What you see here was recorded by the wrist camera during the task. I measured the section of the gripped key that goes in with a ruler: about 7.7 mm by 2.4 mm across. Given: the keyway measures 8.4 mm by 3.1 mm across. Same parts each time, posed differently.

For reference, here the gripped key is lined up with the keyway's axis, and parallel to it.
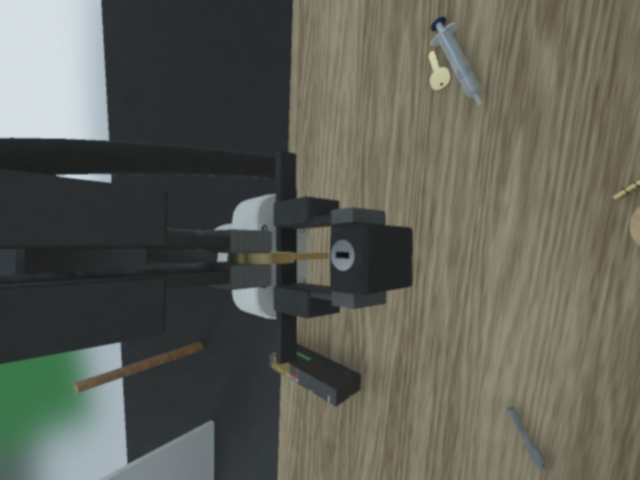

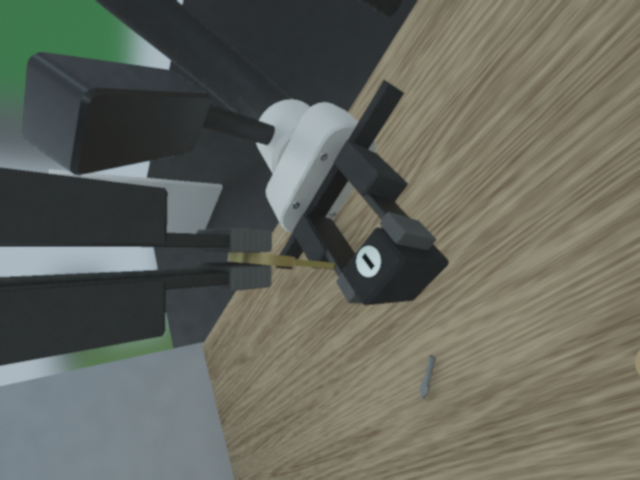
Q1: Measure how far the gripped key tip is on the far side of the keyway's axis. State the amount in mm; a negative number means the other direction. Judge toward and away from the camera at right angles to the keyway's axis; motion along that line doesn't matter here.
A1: 3

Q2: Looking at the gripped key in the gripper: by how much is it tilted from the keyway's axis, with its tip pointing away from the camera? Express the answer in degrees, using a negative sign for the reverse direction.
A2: -4
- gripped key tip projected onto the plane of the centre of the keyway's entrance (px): (363, 266)

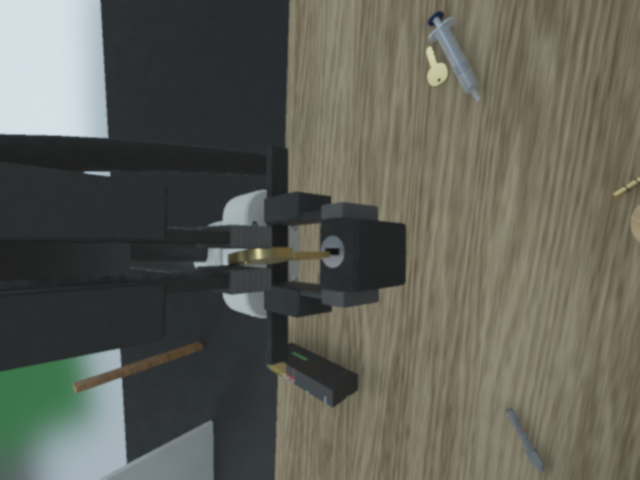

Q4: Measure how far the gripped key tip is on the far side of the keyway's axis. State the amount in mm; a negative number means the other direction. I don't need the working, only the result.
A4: 0

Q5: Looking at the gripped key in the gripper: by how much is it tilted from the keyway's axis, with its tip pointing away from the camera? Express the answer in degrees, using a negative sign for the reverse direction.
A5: -1
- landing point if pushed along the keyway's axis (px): (332, 255)

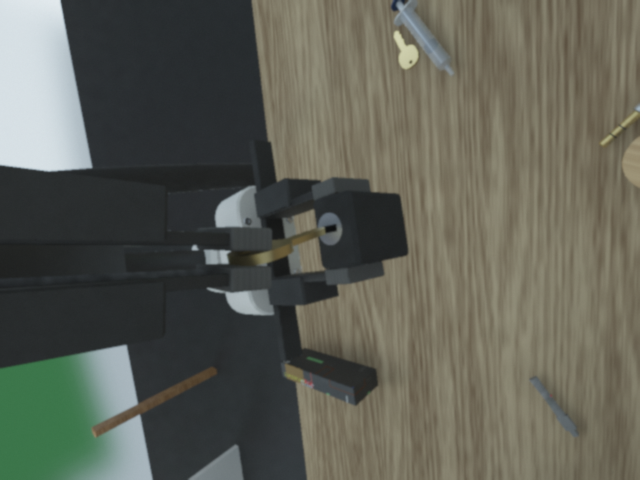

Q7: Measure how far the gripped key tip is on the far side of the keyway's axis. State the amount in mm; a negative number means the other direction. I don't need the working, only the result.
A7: 3

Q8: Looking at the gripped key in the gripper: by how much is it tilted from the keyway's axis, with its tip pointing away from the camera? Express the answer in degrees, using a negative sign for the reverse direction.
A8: 1
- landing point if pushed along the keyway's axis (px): (324, 229)

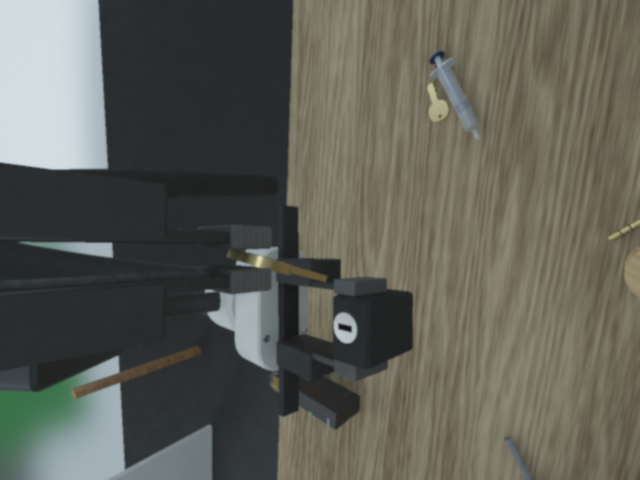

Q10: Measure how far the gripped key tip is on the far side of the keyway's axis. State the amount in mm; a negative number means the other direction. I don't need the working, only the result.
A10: -8
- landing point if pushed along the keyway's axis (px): (348, 276)

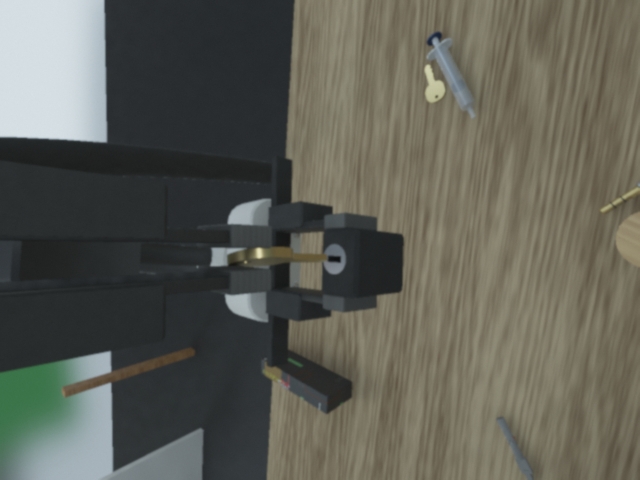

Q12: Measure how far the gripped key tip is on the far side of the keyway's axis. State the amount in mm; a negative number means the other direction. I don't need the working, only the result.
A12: -4

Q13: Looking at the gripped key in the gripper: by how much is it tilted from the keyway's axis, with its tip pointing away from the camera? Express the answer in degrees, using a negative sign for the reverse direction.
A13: 1
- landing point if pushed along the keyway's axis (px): (340, 258)

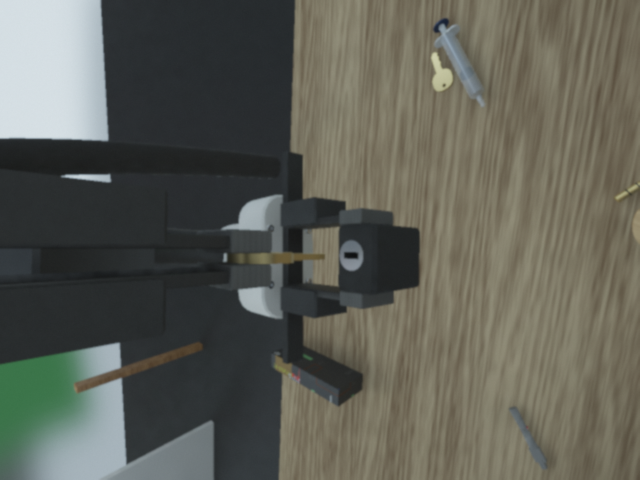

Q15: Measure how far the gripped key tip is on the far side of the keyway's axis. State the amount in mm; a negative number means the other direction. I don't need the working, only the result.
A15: 4

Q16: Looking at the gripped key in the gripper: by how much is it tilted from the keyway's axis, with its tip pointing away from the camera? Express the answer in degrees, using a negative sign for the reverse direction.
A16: 4
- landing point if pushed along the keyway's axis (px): (343, 255)

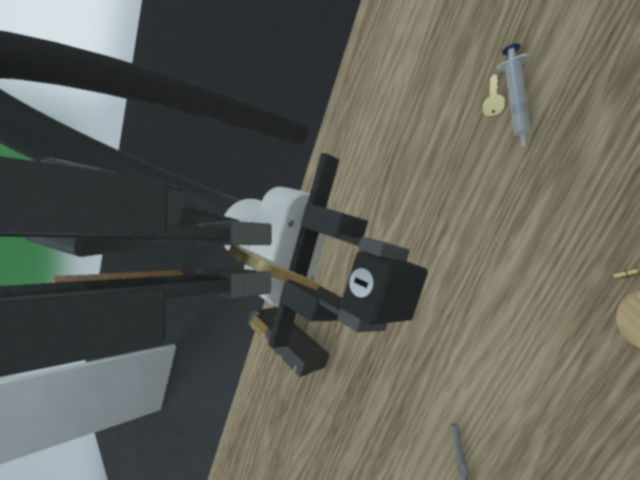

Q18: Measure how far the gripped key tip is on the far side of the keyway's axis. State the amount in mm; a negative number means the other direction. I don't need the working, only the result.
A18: 4

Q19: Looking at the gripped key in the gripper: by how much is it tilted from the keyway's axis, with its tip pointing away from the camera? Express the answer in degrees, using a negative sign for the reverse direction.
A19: 5
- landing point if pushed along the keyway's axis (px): (354, 287)
